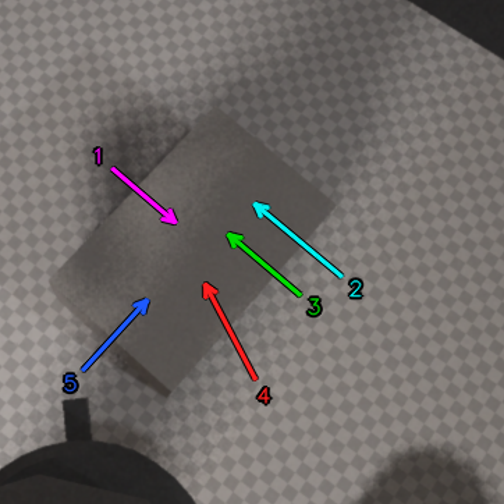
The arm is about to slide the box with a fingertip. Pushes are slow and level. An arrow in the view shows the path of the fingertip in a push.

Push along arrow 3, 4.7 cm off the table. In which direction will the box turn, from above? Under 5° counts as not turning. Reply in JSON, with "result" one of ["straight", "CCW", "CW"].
{"result": "CCW"}
